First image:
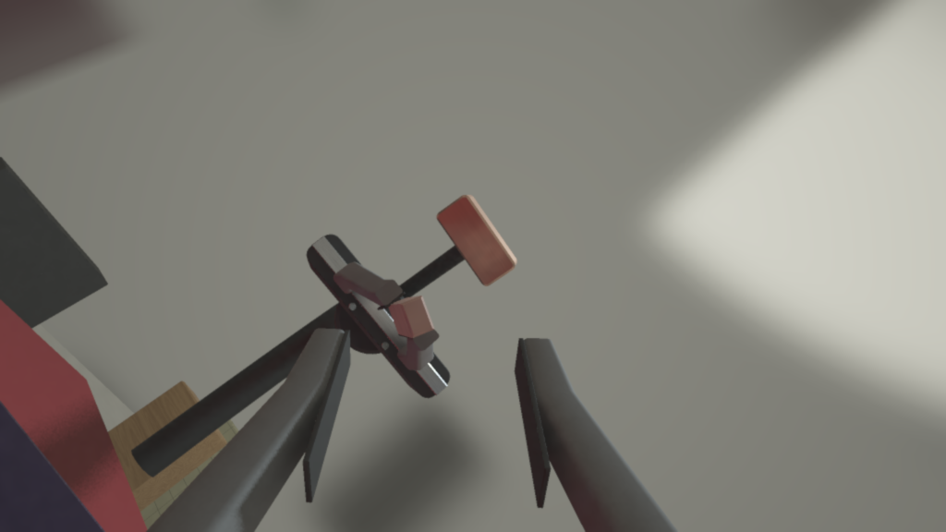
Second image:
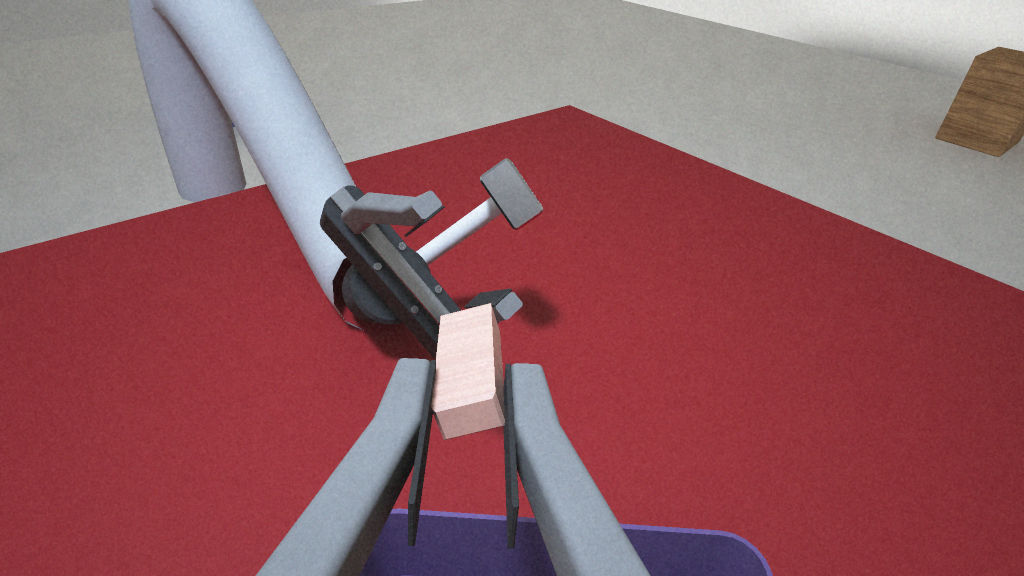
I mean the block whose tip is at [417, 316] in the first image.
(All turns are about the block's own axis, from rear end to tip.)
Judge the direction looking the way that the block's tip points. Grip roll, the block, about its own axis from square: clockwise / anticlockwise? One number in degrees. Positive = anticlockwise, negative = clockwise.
+19
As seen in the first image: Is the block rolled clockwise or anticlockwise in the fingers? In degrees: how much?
19° clockwise
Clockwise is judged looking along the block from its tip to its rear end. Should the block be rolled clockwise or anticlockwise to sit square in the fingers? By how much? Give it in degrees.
19° anticlockwise
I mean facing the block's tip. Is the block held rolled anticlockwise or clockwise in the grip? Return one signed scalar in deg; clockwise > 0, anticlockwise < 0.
+19
